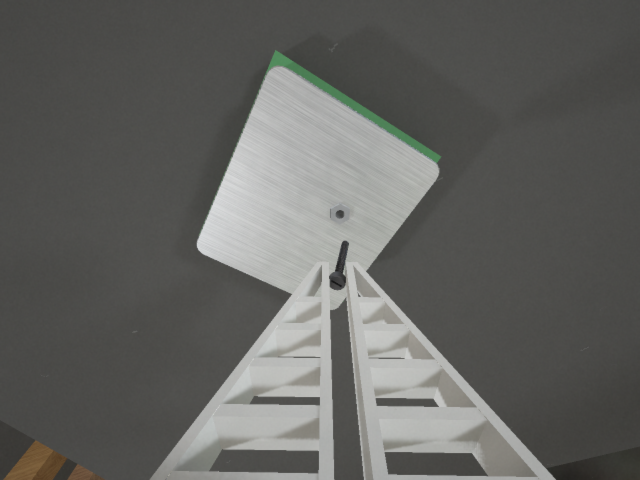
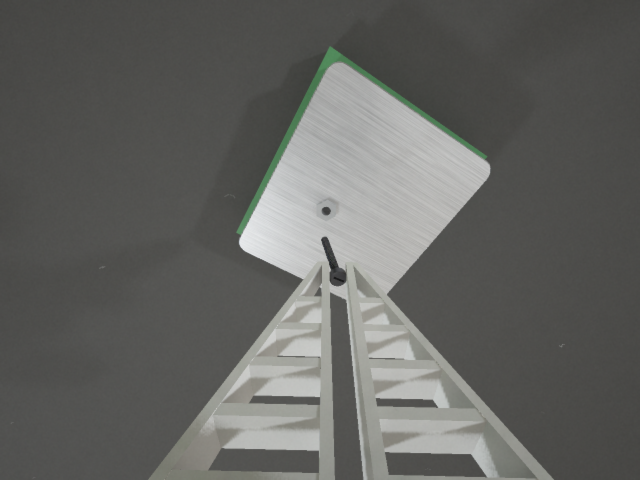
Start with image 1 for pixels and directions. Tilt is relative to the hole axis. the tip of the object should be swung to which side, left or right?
left
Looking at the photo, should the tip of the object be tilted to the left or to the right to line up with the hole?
To the left.
